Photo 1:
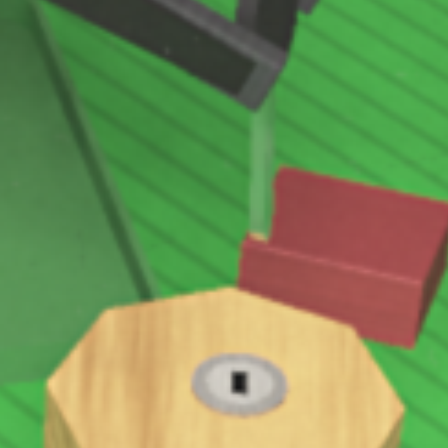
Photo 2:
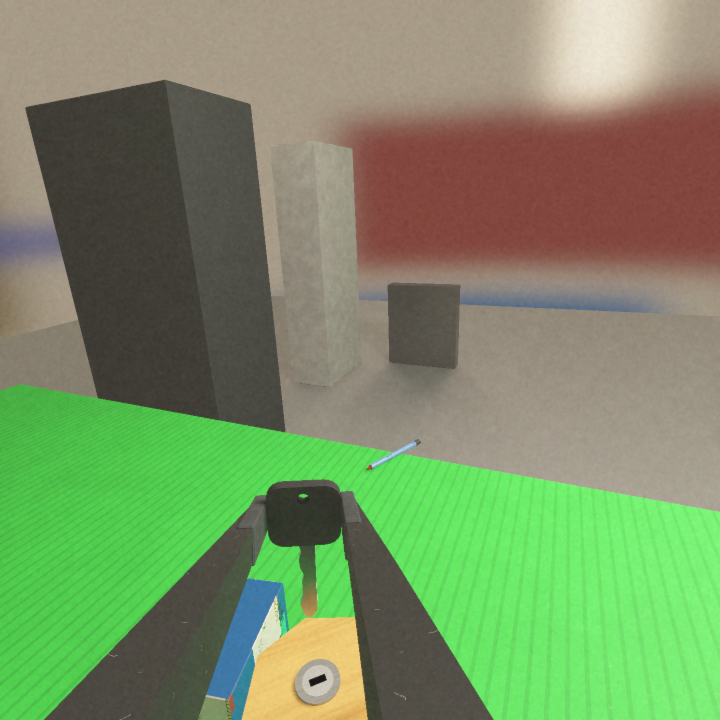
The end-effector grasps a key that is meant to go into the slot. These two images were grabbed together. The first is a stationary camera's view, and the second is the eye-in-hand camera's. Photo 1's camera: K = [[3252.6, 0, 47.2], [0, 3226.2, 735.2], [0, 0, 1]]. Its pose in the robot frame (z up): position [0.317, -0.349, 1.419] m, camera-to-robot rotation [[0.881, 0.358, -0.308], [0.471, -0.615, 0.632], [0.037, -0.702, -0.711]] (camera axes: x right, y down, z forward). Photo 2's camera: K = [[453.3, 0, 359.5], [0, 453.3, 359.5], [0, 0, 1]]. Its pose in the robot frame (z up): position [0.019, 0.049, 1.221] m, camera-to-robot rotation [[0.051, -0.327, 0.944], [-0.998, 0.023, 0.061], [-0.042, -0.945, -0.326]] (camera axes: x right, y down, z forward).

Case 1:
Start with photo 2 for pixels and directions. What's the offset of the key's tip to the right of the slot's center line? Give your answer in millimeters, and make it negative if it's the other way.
-0.5
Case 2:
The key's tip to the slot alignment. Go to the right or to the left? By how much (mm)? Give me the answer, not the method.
0.5 mm right
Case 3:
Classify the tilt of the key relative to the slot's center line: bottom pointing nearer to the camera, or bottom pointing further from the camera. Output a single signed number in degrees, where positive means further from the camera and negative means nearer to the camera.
3
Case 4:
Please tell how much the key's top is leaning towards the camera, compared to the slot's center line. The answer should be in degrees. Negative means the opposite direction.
3
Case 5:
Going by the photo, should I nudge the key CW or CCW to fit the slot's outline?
Nudge it 17° CCW.
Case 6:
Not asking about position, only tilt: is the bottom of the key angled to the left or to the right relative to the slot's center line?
left
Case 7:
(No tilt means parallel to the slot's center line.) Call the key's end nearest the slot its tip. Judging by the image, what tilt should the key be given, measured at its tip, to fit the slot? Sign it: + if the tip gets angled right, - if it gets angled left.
2°
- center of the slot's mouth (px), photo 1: (239, 382)
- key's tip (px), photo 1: (261, 237)
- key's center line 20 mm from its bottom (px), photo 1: (263, 143)
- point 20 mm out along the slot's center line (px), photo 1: (248, 295)
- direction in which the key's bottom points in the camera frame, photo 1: [0.03, 0.69, 0.72]
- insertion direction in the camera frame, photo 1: [-0.04, 0.70, 0.71]
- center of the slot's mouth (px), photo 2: (317, 680)
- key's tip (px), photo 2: (309, 614)
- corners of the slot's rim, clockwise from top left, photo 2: (308, 680), (324, 673), (327, 680), (310, 687)
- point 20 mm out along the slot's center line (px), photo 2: (313, 641)
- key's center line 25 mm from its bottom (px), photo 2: (306, 561)
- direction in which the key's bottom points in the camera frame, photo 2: [0.00, 0.93, 0.37]
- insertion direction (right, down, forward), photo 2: [0.04, 0.94, 0.33]
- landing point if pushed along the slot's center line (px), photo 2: (316, 677)
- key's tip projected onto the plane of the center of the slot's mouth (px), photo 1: (246, 382)
